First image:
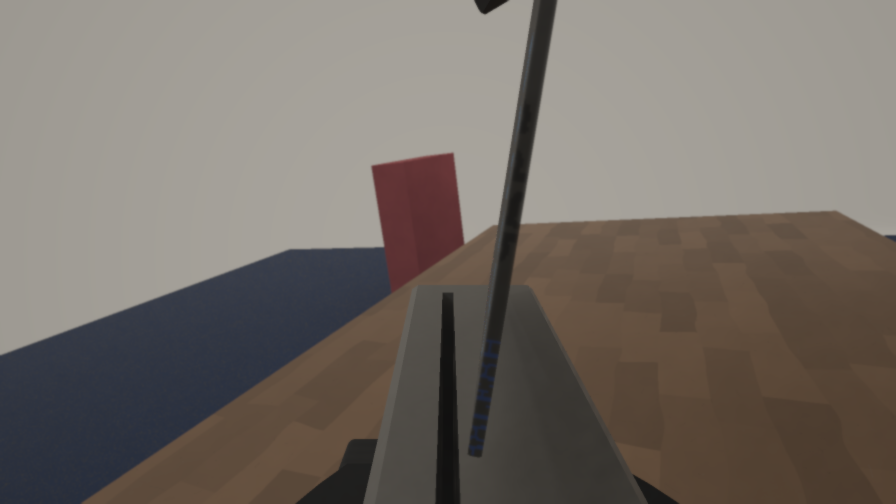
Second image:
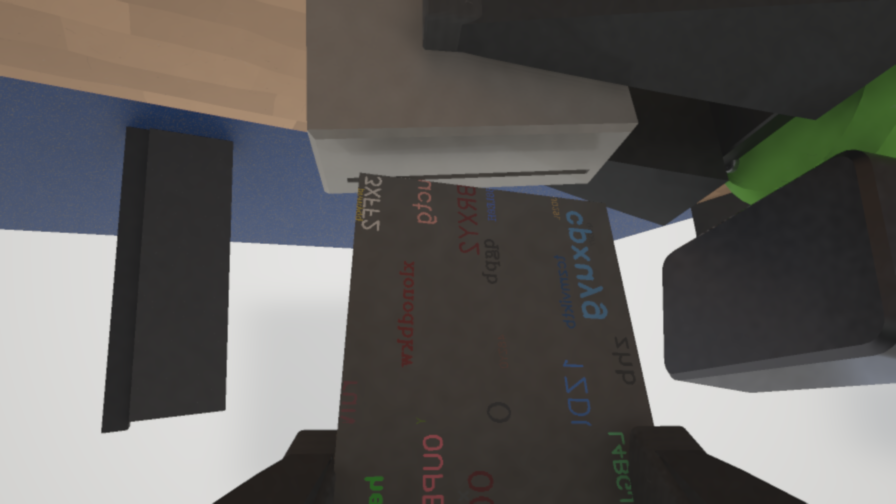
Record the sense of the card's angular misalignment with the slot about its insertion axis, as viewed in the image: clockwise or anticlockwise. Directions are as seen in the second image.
clockwise
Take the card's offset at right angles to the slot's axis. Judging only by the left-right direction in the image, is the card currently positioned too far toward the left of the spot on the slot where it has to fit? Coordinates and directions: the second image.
No
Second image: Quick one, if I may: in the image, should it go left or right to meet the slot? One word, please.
left
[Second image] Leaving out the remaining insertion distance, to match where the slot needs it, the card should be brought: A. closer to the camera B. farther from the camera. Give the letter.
B
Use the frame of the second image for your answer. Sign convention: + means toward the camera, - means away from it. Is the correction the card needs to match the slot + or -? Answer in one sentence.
The correction is -.
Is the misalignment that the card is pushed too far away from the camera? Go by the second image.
No
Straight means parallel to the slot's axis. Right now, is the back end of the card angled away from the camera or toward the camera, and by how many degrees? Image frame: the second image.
Toward the camera, 9 degrees
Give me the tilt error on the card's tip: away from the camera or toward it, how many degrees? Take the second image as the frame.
Away from the camera, 9°
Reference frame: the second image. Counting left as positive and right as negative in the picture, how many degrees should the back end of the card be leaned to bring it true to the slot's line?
-4°
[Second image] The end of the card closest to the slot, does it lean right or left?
It leans right.
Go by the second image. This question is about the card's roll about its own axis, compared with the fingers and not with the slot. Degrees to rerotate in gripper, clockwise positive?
-15°
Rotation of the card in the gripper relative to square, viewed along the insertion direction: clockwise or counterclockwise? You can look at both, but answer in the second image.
Clockwise
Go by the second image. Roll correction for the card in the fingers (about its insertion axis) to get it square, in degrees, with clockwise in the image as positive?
-15°
